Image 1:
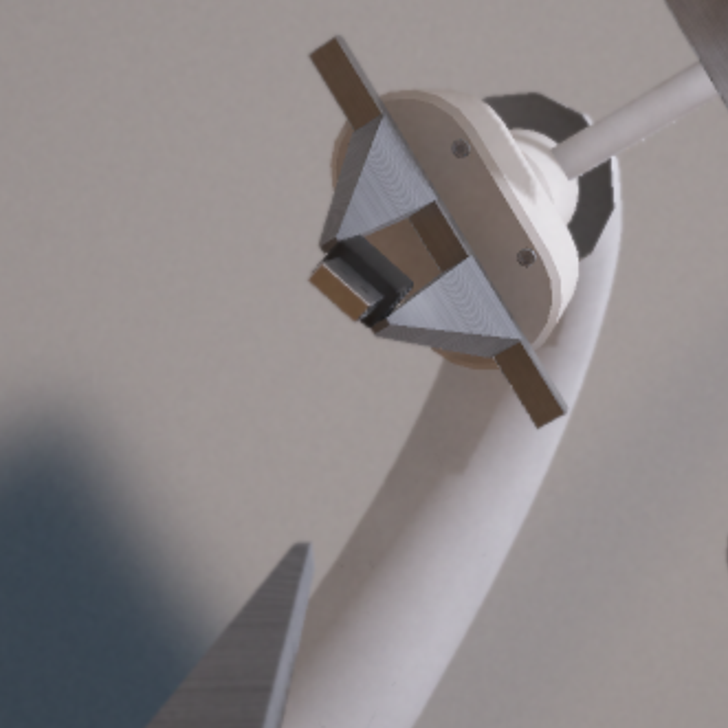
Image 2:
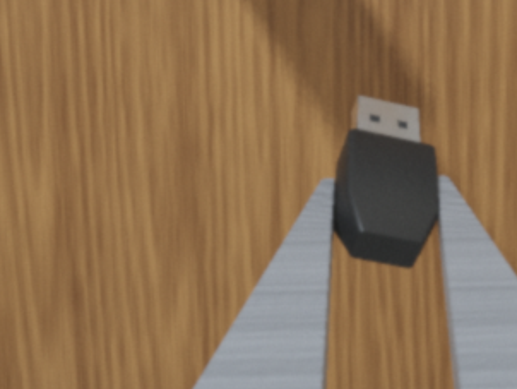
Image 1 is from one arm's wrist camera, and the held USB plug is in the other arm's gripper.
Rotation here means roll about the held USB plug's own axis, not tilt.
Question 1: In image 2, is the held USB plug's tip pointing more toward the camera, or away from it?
away
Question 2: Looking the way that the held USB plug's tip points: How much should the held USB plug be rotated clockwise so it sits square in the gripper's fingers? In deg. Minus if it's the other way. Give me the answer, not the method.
-17
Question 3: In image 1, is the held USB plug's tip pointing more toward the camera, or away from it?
toward
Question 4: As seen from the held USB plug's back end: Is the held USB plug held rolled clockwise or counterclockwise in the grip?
clockwise
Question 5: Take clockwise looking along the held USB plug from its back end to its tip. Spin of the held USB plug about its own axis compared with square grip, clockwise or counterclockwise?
clockwise
